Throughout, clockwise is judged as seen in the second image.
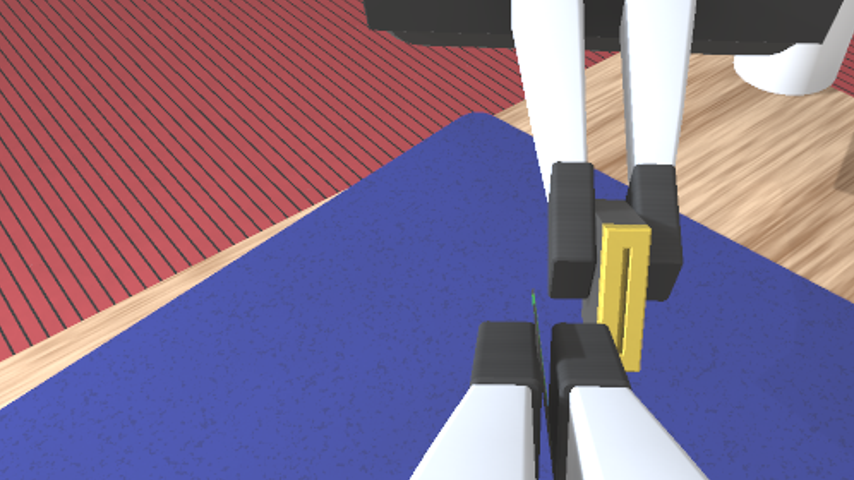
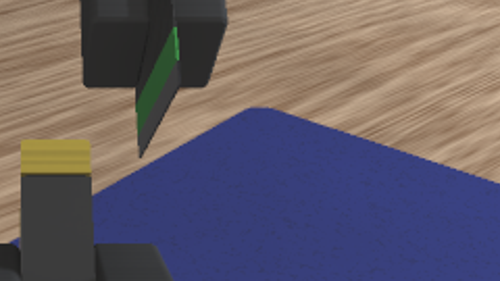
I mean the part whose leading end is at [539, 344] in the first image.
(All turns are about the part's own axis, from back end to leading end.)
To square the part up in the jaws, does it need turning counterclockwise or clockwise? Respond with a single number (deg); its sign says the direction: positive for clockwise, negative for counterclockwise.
-9

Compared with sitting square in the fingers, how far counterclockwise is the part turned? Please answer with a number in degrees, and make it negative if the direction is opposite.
-9

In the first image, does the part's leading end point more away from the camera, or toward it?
away

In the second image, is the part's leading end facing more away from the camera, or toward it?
toward
